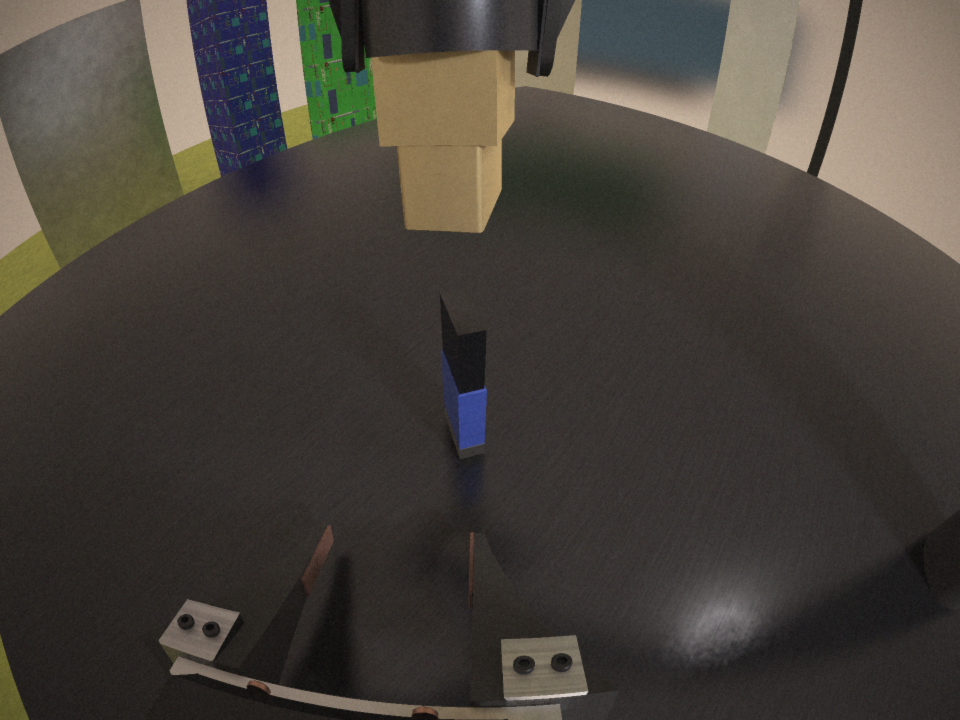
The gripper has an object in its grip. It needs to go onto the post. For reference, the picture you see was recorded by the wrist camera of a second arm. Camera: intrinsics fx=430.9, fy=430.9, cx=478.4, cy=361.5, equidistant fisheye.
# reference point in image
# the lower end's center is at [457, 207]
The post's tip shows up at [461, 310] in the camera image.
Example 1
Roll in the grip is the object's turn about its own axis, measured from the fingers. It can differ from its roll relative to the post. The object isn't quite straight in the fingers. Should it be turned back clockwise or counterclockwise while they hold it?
It should be turned back counterclockwise, 17.2 degrees.

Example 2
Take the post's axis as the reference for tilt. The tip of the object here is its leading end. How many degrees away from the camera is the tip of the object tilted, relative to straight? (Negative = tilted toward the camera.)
-3.6°

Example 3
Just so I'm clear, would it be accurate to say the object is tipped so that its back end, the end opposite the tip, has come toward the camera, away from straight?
No

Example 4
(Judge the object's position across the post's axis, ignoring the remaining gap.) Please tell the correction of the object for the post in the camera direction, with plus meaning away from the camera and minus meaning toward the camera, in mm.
-6.5 mm

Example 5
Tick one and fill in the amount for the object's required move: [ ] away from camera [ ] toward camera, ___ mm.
Toward camera, 6.5 mm

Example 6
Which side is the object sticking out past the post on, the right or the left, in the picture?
left

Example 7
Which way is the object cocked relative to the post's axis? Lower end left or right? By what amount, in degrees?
Right, 1.6°

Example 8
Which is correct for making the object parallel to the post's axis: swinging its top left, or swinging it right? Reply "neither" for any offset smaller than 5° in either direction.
neither

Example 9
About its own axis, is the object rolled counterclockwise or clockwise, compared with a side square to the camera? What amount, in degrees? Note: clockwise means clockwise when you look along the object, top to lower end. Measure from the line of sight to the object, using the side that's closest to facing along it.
Clockwise, 13.9°

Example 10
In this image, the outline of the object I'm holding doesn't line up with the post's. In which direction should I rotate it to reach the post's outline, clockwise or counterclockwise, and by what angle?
Counterclockwise, 28.2°.

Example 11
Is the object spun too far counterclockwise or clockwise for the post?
Clockwise
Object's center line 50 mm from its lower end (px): [450, 29]
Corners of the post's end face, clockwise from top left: [439, 292], [465, 287], [486, 329], [457, 335]
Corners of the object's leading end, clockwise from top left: [438, 187], [501, 189], [482, 234], [403, 230]
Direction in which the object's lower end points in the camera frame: [0.02, 0.74, 0.67]
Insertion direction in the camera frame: [-0.02, 0.70, 0.72]

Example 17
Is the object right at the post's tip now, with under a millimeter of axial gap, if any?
No
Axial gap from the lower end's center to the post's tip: 32.5 mm
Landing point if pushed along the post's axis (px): [458, 297]
